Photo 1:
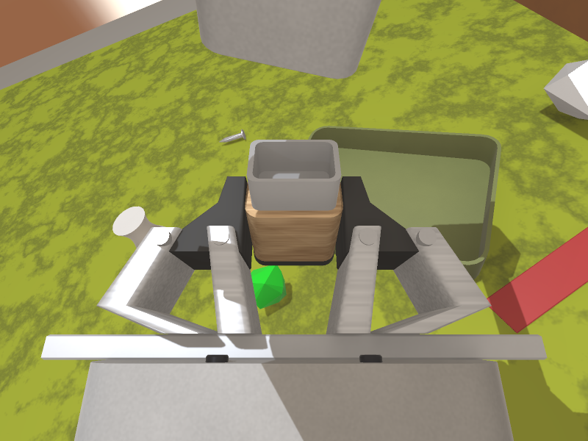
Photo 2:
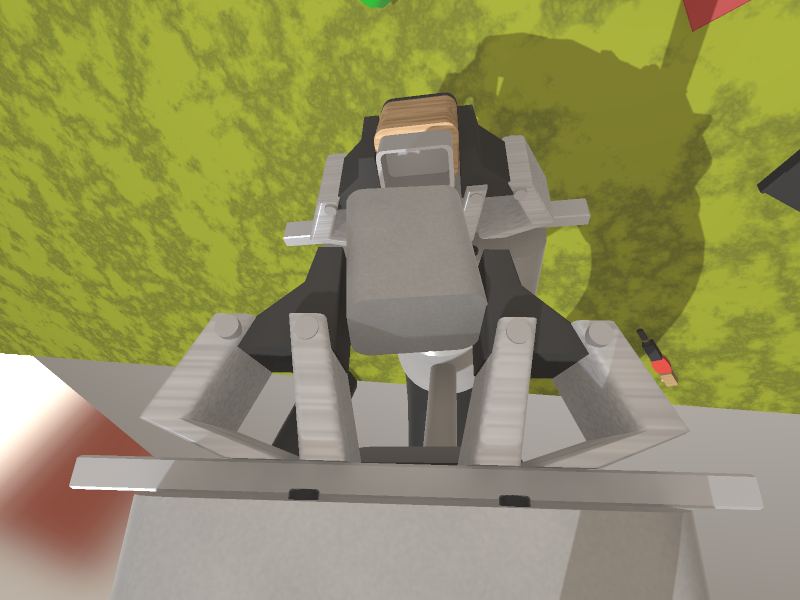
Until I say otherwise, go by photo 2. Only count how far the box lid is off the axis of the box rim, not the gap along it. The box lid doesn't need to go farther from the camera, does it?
Yes, it does.
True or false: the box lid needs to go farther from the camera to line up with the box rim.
True
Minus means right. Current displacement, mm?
2.1 mm
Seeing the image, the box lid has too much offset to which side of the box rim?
The left
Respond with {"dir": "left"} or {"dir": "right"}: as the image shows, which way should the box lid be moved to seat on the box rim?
{"dir": "right"}
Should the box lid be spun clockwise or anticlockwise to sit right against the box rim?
anticlockwise
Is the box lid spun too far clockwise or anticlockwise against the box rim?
clockwise
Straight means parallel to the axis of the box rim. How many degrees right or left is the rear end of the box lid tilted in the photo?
9.3° right.
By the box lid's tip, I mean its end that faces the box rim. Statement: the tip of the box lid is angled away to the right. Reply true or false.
false
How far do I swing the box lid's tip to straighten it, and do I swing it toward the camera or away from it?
7.3°, away from the camera
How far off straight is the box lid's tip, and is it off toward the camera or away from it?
7.3°, toward the camera
